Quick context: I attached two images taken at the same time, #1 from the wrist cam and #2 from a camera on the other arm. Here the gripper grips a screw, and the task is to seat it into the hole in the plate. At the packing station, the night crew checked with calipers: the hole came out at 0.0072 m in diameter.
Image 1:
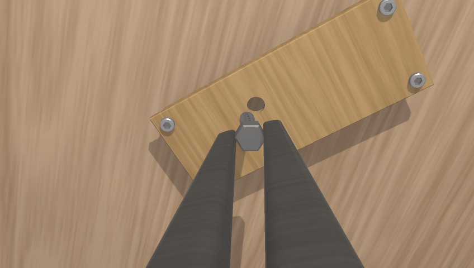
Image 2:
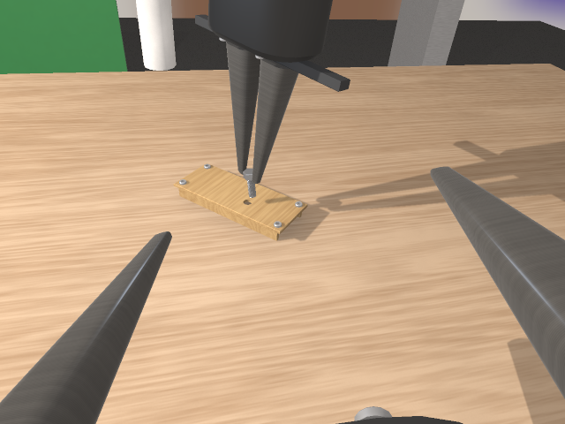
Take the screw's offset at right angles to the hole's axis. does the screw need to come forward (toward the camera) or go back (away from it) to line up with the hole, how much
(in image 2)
back, 2.3 mm
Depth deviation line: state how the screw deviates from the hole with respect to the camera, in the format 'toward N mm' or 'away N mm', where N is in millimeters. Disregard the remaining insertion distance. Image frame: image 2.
toward 2.3 mm
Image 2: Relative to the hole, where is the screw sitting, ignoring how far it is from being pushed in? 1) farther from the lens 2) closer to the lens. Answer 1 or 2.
2
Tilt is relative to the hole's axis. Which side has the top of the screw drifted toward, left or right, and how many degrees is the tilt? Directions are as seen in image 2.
Left, 6°
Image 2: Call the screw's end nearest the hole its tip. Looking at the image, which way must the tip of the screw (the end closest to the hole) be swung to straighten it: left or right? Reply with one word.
left
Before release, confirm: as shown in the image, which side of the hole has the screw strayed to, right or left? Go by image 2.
Right
